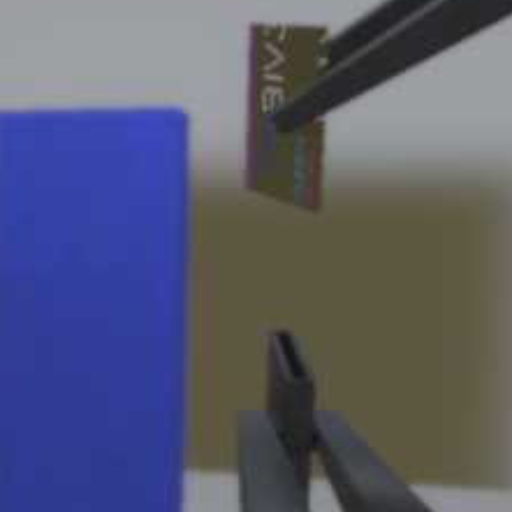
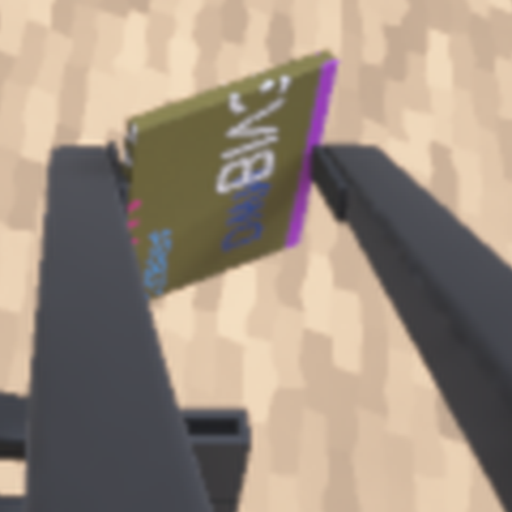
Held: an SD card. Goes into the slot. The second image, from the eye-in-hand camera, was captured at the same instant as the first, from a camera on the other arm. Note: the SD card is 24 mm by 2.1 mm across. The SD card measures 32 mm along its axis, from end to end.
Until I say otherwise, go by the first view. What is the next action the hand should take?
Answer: Turn the SD card 23.9° clockwise, as seen from its tail end. Shift the SD card 3.1 mm to the right and 5.1 mm nearer to the camera. Then push it straight in.
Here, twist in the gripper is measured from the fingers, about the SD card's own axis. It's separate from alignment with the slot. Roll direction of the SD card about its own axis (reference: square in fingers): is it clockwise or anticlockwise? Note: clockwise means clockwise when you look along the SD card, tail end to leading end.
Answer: Anticlockwise
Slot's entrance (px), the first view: (290, 353)
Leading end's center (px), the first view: (280, 199)
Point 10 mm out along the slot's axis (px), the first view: (292, 304)
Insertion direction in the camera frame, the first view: [0.02, 0.95, 0.32]
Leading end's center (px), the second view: (205, 272)
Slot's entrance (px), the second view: (143, 425)
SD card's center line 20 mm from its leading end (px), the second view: (222, 162)
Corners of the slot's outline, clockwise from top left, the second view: (47, 417), (238, 417), (240, 434), (48, 434)
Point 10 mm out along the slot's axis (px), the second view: (148, 382)
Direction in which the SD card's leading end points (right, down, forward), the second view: [0.02, 0.73, 0.69]
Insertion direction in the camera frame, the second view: [0.02, 0.73, 0.68]
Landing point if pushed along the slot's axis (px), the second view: (185, 409)
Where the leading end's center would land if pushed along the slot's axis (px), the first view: (275, 343)
